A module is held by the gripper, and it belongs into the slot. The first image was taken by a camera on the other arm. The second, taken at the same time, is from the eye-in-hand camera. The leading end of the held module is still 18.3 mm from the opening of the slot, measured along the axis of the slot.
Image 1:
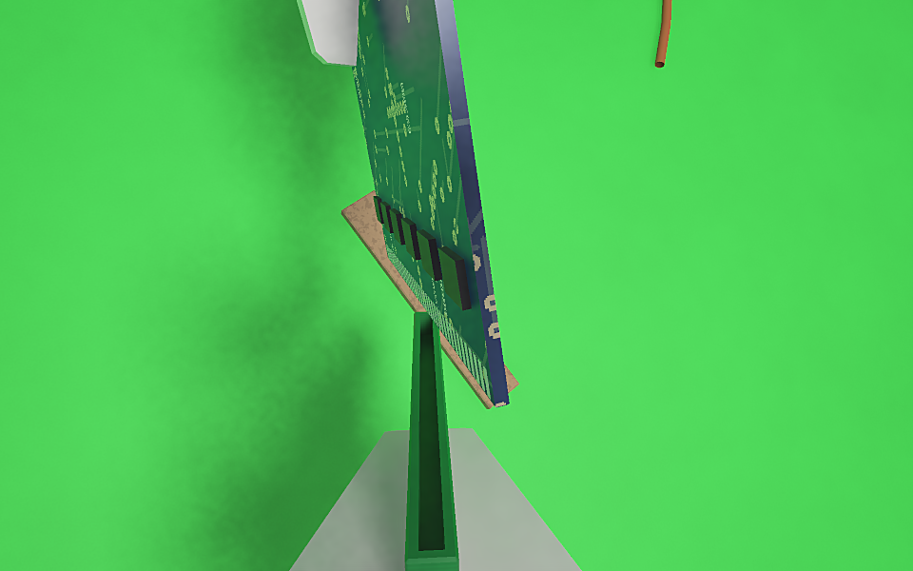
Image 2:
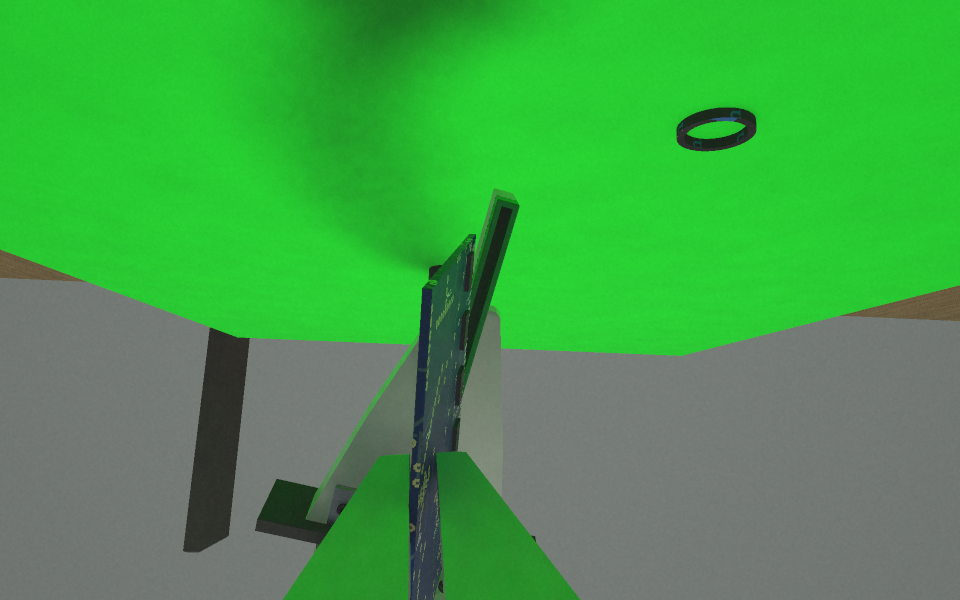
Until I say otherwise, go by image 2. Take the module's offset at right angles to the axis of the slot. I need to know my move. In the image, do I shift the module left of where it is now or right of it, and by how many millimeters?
Right of it, 1 mm
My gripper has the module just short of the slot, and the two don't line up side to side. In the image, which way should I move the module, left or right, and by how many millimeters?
Right, 1 mm
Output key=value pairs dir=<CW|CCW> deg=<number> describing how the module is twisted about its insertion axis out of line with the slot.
dir=CCW deg=11
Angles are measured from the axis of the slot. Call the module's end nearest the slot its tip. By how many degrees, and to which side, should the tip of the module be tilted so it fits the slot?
8° to the left
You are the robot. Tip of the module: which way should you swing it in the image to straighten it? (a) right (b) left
b
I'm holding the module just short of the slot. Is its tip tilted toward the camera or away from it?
Away from the camera.
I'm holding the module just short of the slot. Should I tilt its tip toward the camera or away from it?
Toward the camera.
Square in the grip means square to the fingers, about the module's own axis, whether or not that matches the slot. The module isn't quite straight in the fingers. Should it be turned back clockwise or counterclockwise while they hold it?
It should be turned back counterclockwise, 5 degrees.
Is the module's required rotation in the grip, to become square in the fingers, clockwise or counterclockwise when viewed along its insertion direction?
Counterclockwise
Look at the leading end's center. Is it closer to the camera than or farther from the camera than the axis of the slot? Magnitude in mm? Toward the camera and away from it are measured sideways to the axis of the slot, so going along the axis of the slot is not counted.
Farther, 4 mm
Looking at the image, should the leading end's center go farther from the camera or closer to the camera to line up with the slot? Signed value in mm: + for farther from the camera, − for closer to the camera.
-4
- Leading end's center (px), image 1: (424,302)
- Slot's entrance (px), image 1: (427,387)
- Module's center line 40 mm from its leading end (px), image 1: (381,58)
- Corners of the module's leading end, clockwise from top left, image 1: (389,259), (395,258), (503,397), (489,401)
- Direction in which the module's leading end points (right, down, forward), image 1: [0.15, 0.95, 0.27]
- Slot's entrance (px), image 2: (465,351)
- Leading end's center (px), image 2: (459,392)
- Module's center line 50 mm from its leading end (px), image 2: (420,500)
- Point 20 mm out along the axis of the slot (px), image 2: (464,380)
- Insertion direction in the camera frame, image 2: [-0.02, -0.30, 0.95]
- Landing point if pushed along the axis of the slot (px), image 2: (460,364)
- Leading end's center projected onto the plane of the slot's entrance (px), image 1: (427,398)
